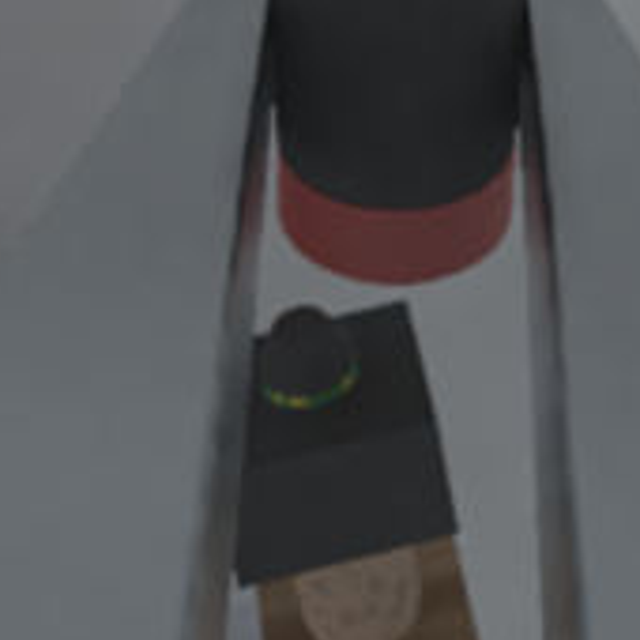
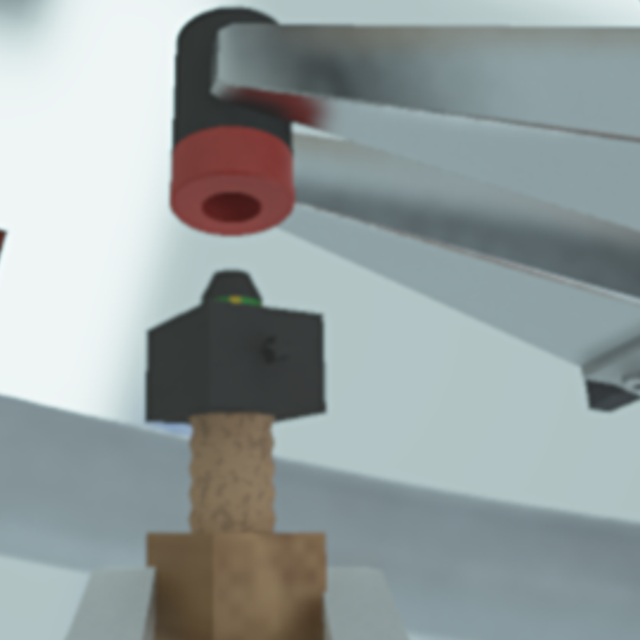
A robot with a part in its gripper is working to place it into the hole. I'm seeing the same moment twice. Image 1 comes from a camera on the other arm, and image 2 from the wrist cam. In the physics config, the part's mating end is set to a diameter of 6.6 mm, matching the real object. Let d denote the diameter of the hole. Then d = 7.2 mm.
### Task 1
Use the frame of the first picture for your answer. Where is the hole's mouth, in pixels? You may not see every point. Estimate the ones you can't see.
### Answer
[395, 207]

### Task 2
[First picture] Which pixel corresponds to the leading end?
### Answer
[299, 324]

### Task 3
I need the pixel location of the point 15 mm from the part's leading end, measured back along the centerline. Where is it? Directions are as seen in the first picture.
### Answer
[337, 493]

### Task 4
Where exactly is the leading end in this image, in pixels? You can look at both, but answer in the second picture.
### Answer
[231, 274]

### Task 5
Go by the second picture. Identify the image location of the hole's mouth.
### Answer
[231, 207]

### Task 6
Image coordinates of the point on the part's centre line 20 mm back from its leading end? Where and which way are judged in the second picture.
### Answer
[232, 468]

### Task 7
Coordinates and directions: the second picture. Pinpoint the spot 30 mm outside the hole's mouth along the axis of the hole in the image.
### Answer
[230, 459]

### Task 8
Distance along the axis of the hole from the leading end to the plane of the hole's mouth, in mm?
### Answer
11.9 mm

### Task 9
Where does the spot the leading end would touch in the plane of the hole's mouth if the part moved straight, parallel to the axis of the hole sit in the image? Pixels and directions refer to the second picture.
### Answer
[231, 177]

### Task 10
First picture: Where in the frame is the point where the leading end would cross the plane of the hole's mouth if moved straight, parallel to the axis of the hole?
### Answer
[297, 184]

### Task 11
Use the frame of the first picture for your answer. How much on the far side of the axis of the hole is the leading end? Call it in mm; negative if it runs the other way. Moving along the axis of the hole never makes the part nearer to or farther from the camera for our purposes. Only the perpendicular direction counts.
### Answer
+2.3

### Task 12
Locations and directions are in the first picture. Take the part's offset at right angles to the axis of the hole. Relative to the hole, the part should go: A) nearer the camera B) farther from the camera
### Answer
A

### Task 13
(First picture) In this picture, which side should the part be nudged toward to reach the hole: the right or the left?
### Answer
It should be nudged toward the right.

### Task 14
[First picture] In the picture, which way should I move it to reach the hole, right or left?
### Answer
right

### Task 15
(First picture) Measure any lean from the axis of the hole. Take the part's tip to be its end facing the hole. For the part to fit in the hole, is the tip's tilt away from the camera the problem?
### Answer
Yes

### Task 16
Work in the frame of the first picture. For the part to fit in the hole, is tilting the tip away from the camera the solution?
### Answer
No

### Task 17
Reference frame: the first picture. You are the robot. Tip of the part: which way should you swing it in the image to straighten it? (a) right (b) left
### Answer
a

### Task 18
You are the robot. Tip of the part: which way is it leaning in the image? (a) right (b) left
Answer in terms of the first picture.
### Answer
b

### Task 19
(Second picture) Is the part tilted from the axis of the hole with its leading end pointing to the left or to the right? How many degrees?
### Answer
0 deg
